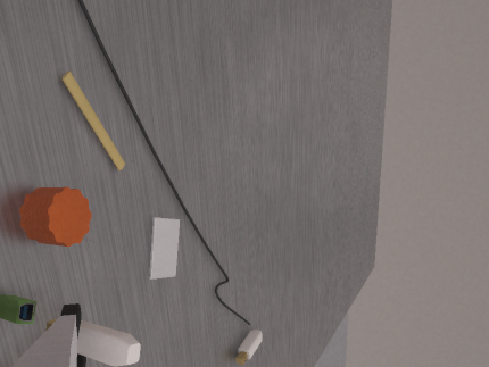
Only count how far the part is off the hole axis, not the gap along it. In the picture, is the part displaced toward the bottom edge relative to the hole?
Yes

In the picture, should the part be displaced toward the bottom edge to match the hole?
No

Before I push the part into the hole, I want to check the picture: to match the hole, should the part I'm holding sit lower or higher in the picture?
higher

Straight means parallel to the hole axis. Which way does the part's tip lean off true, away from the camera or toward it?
Toward

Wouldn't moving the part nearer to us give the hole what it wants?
Yes

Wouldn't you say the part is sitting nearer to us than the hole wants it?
No

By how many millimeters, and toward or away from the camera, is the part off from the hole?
9.1 mm away from the camera.
